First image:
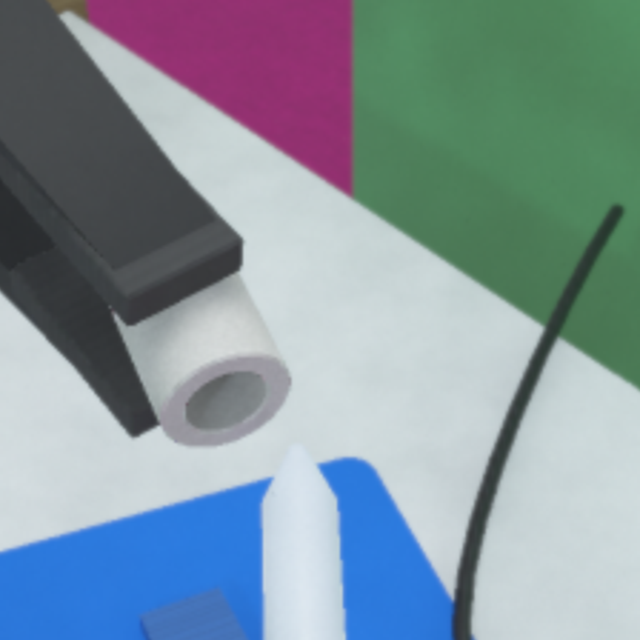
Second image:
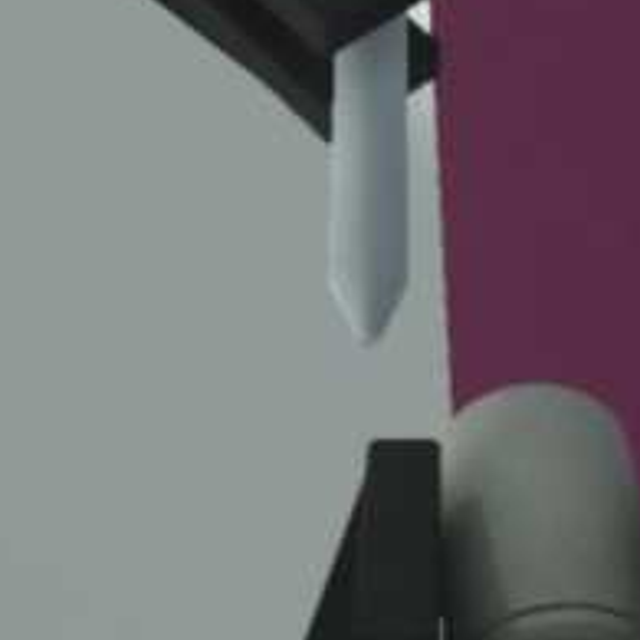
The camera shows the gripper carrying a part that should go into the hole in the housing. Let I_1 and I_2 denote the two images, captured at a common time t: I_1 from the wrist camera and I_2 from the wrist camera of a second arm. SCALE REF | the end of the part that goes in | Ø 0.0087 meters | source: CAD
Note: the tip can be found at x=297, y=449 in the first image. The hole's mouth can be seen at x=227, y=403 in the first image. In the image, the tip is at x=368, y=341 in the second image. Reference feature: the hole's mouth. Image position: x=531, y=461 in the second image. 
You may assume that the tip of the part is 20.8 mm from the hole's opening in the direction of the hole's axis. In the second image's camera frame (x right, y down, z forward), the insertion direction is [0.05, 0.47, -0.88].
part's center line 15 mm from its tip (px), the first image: x=301, y=558

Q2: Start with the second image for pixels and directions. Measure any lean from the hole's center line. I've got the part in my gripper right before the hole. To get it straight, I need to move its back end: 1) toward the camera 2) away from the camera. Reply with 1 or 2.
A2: 2

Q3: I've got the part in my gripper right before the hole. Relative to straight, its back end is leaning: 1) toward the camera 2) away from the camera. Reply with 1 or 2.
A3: 1
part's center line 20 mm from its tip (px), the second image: x=369, y=192

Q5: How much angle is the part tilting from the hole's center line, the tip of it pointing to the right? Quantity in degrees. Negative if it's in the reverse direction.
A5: -2
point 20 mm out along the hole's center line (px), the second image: x=513, y=334
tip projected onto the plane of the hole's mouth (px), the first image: x=235, y=324
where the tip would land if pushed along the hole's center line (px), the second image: x=370, y=474

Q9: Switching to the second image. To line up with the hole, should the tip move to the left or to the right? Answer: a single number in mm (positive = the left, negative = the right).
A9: -15
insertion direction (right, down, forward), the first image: [-0.35, -0.74, 0.58]
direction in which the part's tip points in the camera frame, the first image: [-0.01, -0.79, 0.61]
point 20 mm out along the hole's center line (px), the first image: x=281, y=520

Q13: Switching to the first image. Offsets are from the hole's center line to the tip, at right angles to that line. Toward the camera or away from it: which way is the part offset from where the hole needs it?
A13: Toward

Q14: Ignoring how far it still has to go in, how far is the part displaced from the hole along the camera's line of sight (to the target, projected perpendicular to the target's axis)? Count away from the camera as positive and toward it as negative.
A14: -14 mm

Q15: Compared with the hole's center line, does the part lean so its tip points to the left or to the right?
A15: right

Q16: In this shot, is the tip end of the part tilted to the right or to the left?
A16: It's tilted to the right.
